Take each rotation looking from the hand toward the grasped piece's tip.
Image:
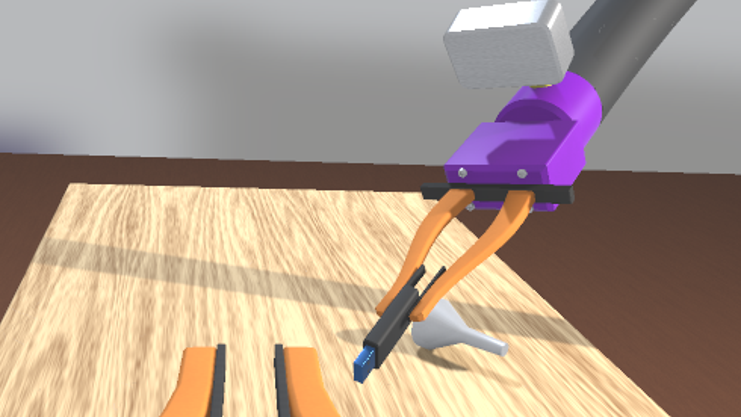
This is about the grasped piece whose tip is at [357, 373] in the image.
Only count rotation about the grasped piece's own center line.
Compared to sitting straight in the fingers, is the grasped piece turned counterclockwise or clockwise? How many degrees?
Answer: 18 degrees counterclockwise
